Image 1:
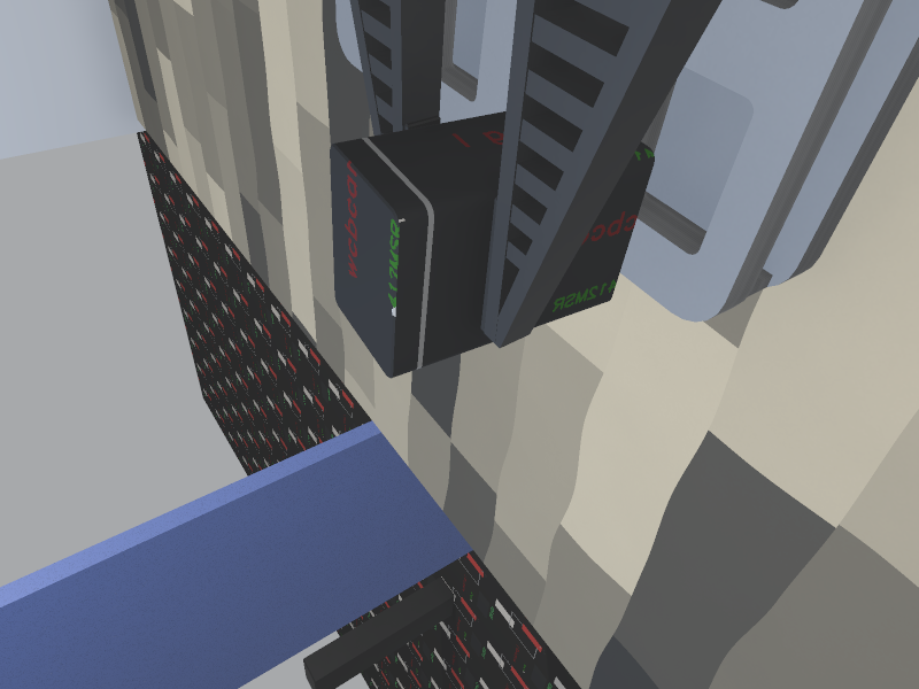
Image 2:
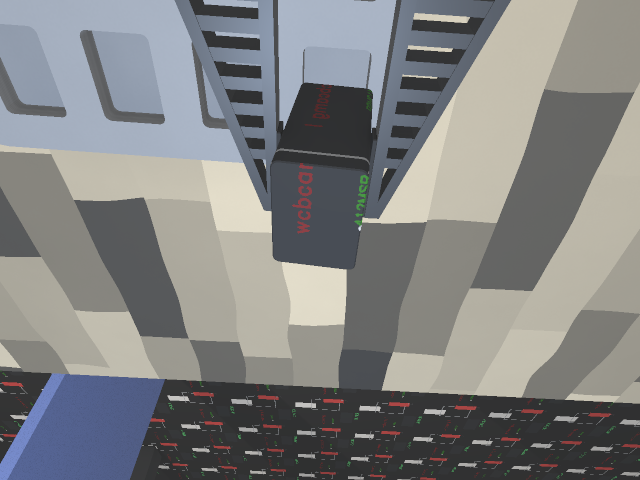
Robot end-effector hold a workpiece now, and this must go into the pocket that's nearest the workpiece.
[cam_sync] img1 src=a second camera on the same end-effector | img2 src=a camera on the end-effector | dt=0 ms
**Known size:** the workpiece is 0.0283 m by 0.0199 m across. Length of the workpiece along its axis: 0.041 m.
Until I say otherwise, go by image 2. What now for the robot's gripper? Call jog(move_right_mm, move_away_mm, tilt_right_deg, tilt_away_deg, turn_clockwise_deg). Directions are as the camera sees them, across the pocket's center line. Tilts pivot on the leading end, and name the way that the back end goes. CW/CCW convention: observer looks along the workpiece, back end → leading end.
jog(-0.2, -3.0, 4, 0, 0)
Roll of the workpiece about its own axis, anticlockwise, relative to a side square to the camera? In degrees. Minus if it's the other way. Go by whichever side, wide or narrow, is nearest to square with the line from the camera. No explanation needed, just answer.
5.7
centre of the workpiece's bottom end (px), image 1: (592, 203)
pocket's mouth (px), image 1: (676, 159)
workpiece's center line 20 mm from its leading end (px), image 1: (489, 230)
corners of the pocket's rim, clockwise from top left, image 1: (656, 52), (757, 103), (695, 259), (614, 202)
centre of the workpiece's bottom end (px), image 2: (333, 133)
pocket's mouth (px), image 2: (334, 95)
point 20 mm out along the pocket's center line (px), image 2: (332, 124)
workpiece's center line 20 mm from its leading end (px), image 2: (326, 169)
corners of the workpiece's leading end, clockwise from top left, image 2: (300, 81), (373, 88), (361, 177), (298, 170)
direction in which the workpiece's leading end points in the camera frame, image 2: [0.11, -0.66, 0.74]
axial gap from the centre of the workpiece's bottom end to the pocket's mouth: 20 mm
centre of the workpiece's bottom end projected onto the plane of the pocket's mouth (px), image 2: (334, 104)
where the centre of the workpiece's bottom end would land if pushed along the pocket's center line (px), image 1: (673, 175)
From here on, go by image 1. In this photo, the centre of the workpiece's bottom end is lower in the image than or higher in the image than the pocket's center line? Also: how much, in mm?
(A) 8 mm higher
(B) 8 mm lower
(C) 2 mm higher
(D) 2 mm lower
D
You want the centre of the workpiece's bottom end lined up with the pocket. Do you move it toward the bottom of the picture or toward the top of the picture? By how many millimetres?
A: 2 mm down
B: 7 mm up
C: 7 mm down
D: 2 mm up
D
